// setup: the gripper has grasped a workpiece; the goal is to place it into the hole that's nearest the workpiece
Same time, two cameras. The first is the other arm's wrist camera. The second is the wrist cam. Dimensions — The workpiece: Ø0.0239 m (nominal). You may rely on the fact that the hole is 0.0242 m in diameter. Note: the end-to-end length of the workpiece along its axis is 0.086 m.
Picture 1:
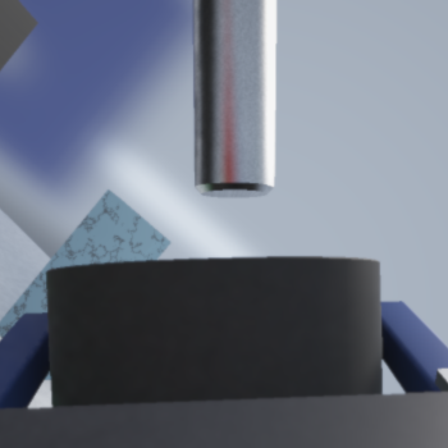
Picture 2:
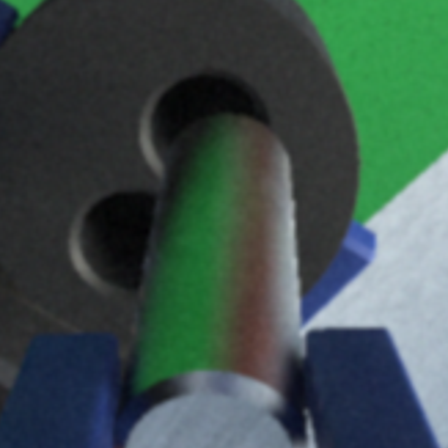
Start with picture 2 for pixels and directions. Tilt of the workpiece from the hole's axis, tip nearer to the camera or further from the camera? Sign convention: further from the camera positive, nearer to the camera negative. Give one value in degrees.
-5.1

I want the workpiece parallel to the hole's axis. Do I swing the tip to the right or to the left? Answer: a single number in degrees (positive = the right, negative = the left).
-1.2

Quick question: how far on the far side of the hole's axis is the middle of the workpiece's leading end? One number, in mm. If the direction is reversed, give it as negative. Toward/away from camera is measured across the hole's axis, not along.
0.3

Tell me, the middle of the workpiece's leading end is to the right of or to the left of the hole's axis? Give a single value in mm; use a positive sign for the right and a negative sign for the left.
4.6
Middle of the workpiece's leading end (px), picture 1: (234, 194)
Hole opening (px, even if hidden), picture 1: (223, 270)
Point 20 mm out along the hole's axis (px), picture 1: (221, 203)
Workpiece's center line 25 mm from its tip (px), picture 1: (234, 107)
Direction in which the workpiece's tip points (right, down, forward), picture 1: [0.00, 0.99, 0.12]
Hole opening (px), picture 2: (205, 133)
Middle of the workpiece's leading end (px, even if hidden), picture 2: (227, 169)
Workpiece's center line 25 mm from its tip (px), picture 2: (223, 229)
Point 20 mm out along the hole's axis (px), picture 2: (203, 162)
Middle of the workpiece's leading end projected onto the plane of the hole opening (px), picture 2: (227, 135)
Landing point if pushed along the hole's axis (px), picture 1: (236, 270)
